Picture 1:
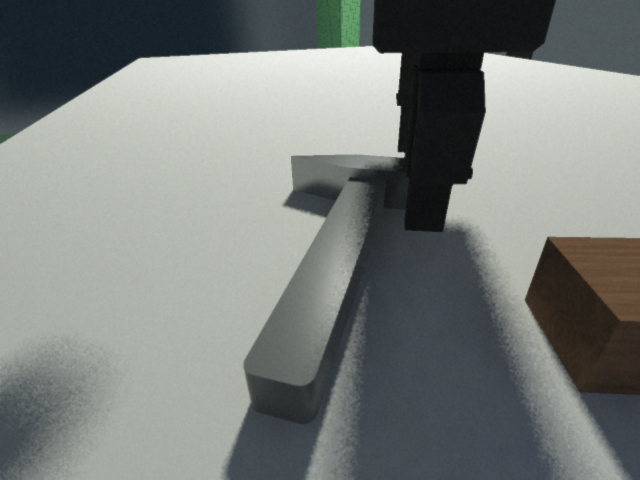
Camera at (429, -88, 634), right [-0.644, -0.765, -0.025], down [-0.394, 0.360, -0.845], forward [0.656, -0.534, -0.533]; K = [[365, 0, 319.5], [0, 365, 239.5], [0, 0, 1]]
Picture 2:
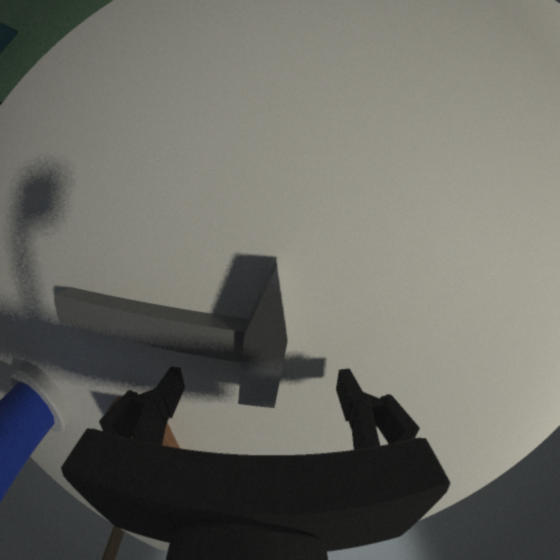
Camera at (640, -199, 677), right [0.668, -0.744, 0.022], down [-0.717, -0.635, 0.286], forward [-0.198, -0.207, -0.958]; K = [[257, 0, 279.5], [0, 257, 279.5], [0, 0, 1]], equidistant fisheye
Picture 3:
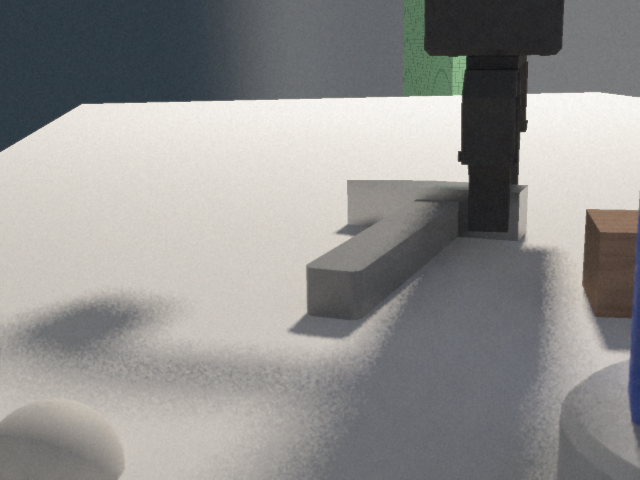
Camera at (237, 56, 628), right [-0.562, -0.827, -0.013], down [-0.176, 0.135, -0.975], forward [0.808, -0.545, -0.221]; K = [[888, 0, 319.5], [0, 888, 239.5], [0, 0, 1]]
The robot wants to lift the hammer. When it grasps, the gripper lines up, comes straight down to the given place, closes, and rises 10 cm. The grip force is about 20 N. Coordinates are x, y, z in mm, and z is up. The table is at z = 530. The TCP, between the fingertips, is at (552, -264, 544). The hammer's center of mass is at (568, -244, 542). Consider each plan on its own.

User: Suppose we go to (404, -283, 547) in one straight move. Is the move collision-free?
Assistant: No.

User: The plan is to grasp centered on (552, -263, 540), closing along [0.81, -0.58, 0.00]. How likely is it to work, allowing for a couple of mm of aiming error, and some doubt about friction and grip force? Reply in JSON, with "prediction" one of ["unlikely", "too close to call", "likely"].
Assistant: {"prediction": "likely"}

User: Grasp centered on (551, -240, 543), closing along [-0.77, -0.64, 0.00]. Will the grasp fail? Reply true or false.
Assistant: false

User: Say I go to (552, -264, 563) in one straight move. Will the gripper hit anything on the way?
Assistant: No.

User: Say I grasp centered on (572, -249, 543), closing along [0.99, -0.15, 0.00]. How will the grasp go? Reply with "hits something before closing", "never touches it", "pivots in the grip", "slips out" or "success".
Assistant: success

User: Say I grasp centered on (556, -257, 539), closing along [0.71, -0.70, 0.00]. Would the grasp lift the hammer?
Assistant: Yes.

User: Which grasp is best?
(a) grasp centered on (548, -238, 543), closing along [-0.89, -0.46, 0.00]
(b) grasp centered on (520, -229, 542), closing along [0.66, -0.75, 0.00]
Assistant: (a)

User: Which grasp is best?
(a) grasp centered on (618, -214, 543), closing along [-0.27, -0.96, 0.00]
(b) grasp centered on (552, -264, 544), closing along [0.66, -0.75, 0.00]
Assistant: (b)

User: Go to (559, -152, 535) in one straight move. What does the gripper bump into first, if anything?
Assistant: The hammer

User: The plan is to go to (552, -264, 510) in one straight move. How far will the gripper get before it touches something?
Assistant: About 15 mm
